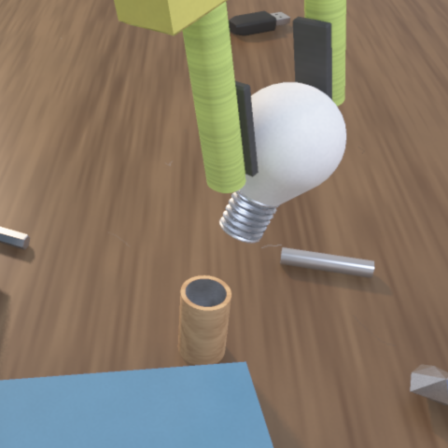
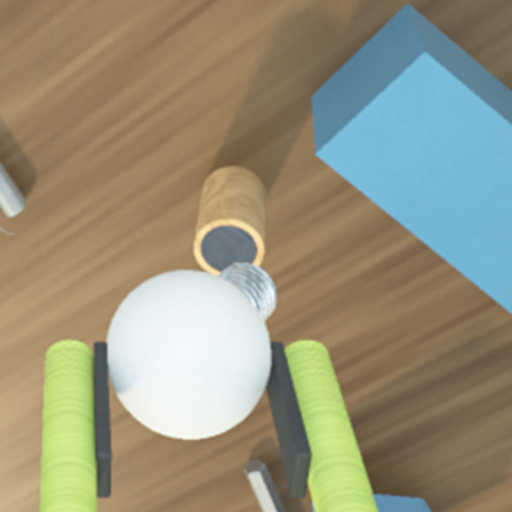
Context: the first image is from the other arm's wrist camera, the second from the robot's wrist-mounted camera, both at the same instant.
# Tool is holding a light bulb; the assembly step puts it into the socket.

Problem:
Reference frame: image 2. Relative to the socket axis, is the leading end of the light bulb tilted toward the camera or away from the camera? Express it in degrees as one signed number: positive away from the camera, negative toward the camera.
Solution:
+9
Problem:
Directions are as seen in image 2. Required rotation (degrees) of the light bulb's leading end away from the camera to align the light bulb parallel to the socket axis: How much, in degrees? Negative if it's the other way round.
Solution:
-9
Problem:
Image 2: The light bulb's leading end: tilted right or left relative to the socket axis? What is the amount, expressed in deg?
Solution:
right, 20 deg
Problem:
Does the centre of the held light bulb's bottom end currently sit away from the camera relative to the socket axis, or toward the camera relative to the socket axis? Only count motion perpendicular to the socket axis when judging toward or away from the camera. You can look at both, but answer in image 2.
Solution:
toward
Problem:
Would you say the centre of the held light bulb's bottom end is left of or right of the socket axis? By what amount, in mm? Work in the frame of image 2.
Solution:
right, 4.5 mm
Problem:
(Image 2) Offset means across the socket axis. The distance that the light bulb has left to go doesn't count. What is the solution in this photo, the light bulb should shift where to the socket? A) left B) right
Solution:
A
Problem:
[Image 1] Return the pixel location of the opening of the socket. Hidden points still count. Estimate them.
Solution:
[205, 292]
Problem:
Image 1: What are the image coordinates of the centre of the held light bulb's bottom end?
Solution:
[239, 231]
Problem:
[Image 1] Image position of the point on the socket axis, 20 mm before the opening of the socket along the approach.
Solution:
[209, 243]
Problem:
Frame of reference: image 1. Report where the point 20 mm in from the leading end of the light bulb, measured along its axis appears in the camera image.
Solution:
[272, 166]
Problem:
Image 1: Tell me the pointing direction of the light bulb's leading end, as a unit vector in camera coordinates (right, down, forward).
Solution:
[-0.30, 0.82, 0.48]
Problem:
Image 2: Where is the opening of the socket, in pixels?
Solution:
[228, 249]
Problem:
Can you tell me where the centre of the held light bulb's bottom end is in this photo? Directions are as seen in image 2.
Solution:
[248, 290]
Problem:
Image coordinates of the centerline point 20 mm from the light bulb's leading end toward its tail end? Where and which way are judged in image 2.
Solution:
[206, 333]
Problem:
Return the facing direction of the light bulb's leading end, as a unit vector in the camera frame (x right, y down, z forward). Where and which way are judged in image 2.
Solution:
[0.50, -0.23, 0.83]
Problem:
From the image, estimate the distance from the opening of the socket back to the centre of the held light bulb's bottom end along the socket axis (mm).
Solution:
34.4 mm
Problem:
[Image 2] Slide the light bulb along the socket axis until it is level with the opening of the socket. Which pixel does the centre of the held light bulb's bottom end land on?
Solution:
[252, 201]
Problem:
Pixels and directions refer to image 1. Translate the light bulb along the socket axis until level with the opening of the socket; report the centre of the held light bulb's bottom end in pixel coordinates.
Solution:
[228, 321]
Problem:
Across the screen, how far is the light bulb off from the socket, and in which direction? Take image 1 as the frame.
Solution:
7.7 mm to the right
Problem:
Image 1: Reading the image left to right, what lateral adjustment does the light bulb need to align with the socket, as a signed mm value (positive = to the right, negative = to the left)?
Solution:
-7.7 mm
